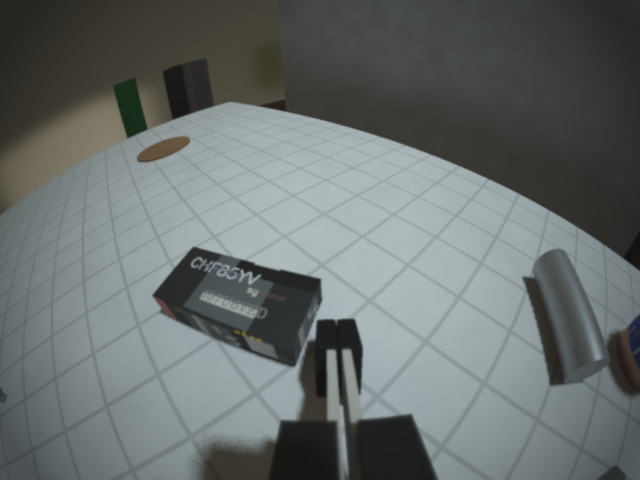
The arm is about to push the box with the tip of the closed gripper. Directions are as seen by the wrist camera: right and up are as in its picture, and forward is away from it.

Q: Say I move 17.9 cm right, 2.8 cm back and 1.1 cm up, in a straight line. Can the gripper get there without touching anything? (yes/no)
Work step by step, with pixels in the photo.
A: Path of the gripper's tip: [336, 342] to [607, 301]
Height above the table: 1.3 cm to 3.4 cm
After 13.0 cm, a finger hits the steel rod at [568, 333].
Answer: no
